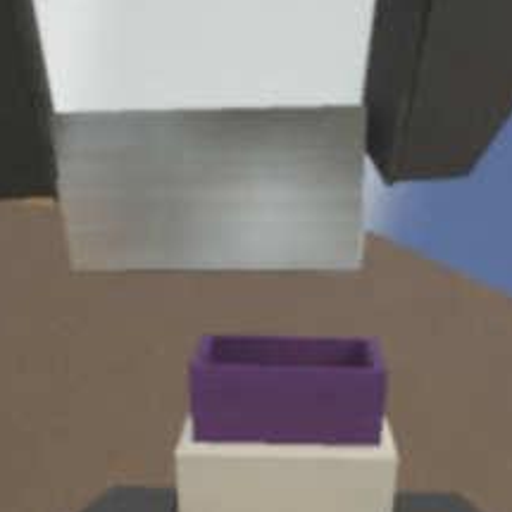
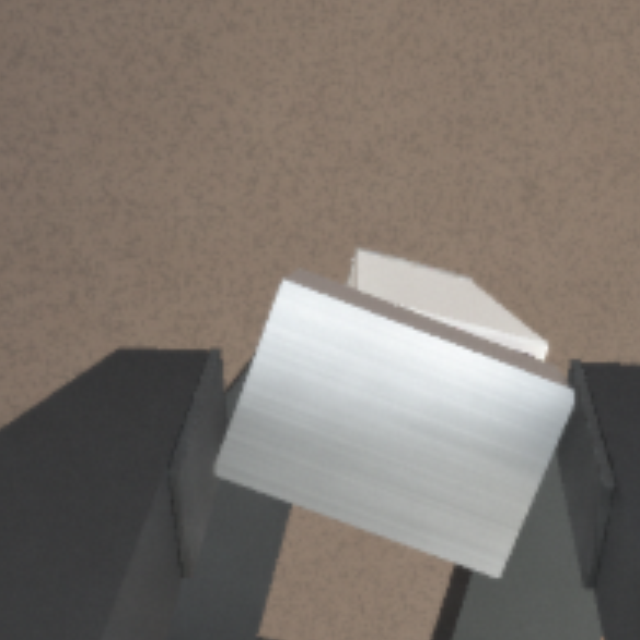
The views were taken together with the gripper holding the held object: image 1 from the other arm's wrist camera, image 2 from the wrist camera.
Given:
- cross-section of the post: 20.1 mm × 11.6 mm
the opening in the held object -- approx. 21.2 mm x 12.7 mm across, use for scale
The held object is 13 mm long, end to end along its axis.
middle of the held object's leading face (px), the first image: (231, 254)
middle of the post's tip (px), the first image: (288, 351)
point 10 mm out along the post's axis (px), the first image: (290, 254)
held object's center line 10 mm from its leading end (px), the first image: (224, 143)
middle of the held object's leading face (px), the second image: (395, 400)
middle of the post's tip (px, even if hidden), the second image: (443, 395)
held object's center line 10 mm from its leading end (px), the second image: (394, 425)
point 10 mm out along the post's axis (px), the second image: (453, 417)
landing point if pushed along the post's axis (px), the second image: (391, 380)
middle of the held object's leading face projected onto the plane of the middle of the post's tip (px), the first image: (233, 349)
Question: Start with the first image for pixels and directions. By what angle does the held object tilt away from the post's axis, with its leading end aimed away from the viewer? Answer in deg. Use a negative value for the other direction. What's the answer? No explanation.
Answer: 0
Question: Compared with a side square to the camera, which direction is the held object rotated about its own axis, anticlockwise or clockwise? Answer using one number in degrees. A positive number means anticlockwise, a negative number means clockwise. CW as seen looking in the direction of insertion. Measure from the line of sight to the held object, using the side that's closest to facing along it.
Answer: -11
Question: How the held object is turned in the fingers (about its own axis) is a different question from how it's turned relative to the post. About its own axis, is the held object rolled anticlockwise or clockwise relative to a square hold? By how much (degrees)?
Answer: clockwise, 19°
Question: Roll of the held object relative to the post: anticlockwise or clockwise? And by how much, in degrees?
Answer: clockwise, 6°
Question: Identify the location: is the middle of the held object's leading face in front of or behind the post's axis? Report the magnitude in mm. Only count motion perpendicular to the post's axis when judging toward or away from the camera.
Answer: behind, 0.5 mm
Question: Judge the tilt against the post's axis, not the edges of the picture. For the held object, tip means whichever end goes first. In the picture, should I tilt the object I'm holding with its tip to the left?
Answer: Yes
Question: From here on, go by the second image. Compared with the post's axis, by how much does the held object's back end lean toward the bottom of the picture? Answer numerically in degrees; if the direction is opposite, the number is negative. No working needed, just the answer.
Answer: 0
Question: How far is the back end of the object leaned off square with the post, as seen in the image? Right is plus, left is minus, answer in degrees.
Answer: -3°
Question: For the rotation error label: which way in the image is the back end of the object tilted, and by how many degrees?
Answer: Left, 3°
